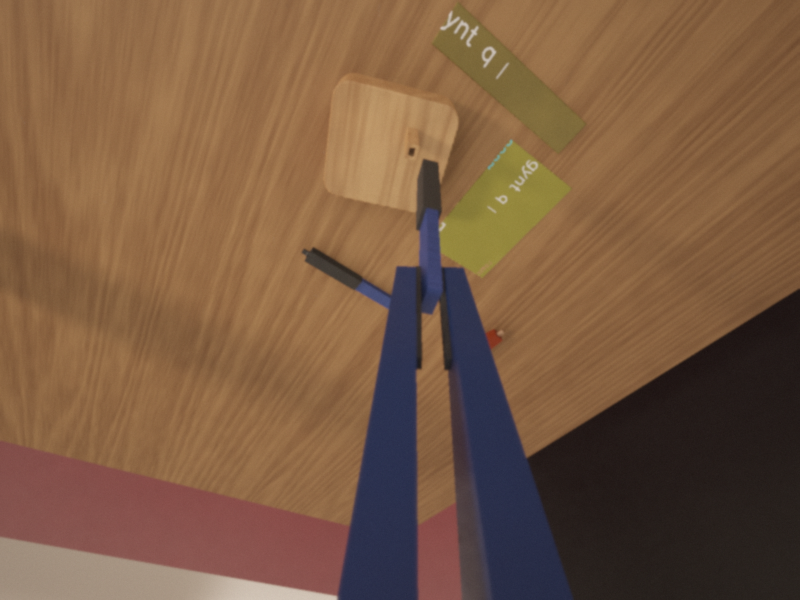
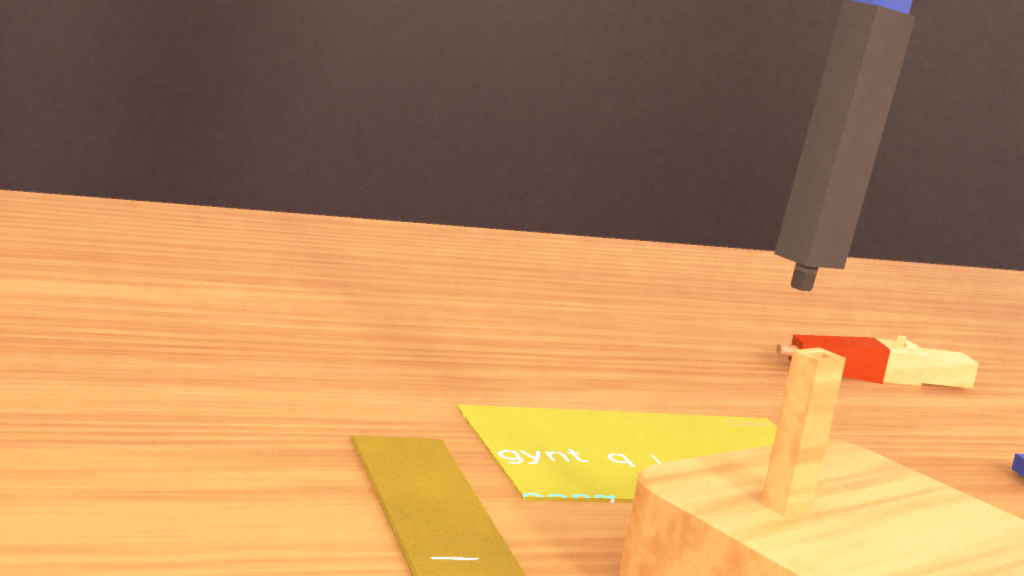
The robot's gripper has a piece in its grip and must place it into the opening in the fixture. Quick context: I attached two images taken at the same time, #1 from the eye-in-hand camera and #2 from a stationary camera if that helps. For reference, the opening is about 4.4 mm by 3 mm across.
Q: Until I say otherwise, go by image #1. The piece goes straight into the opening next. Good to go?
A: No. Tilt the piece's rear end 2.4° right and 3.5° toward the camera, pivoting on its tip. Move the piece 7 mm left and 4 mm toward the camera. Then slide it straight in.

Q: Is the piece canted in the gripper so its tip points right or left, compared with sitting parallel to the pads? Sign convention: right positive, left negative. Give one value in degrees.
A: 0.7

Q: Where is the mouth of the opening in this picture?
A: [411, 152]

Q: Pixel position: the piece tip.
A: [427, 166]

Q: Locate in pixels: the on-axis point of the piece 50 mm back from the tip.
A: [428, 223]

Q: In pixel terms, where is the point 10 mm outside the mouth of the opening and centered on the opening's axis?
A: [412, 159]

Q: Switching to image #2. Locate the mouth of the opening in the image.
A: [819, 354]

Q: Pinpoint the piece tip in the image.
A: [801, 289]

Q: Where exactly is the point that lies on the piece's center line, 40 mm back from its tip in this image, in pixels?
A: [866, 57]

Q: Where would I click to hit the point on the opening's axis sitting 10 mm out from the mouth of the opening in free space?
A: [832, 296]

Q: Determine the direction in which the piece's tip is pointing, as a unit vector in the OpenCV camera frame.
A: [-0.22, 0.95, 0.20]

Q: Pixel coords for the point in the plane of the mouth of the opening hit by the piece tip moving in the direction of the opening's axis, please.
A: [790, 339]

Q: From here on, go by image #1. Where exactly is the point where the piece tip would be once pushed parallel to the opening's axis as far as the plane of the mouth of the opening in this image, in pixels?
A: [426, 159]
